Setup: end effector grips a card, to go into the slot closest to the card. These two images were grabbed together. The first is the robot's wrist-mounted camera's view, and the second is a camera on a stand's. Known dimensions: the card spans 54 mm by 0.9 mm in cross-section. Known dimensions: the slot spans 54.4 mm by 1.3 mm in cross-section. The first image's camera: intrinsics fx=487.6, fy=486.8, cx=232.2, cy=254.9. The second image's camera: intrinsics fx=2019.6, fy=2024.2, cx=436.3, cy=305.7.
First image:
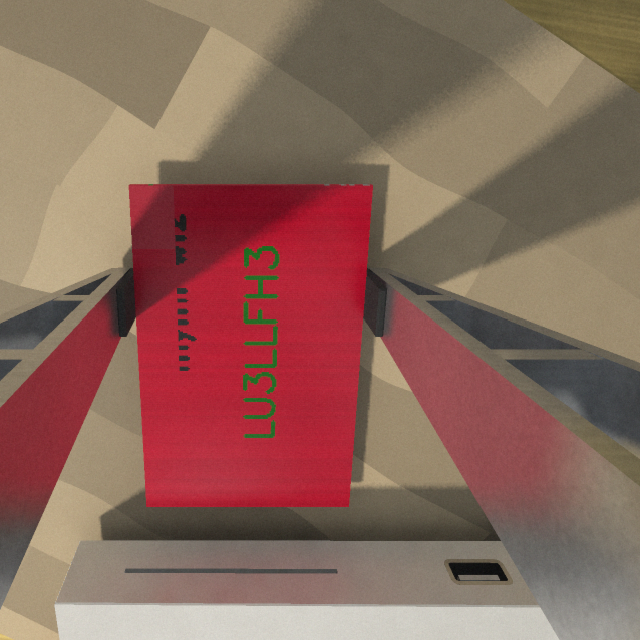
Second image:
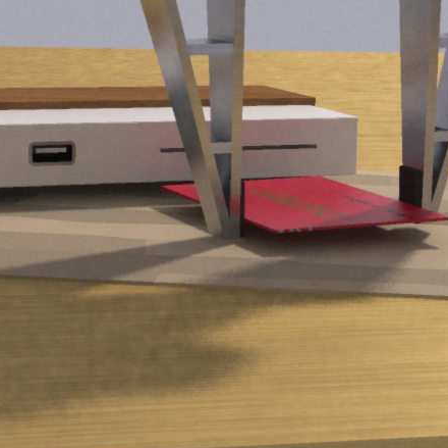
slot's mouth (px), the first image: (230, 570)
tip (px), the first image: (247, 506)
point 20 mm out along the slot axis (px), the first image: (228, 505)
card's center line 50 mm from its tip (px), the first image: (249, 334)
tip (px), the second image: (241, 182)
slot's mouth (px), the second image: (240, 148)
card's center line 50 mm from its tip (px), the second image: (309, 205)
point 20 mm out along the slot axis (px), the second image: (267, 156)
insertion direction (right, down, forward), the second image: [-0.50, -0.19, 0.84]
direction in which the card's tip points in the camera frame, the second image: [-0.48, -0.19, 0.86]
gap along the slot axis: 12 mm
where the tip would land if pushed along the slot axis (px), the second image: (226, 176)
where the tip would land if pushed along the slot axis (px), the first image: (248, 541)
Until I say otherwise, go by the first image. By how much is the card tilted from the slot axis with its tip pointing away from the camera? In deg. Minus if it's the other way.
0
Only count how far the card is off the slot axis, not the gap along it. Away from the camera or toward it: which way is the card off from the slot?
away
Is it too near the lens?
No
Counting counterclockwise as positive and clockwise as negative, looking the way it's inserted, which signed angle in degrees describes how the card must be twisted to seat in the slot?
-2°
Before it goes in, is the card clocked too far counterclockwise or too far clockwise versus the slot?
counterclockwise
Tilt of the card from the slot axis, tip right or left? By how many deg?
left, 1°
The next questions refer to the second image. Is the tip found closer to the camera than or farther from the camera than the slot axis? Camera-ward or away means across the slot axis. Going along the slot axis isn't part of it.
closer
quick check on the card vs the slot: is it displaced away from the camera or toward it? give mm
toward the camera, 2 mm
